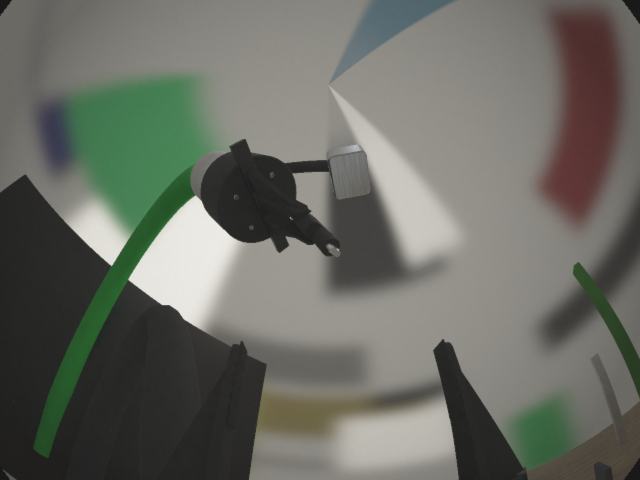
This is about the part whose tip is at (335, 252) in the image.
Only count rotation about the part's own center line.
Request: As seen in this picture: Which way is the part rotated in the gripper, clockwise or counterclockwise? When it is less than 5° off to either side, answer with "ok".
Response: counterclockwise

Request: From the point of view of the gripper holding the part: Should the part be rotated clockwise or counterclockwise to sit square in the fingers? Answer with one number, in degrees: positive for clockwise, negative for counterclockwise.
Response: -28.5

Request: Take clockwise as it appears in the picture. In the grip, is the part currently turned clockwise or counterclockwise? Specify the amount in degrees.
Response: counterclockwise, 28.5°

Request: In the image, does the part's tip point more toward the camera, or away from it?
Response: toward

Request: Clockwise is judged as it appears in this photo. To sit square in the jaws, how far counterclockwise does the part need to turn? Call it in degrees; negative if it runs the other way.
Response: -28.5
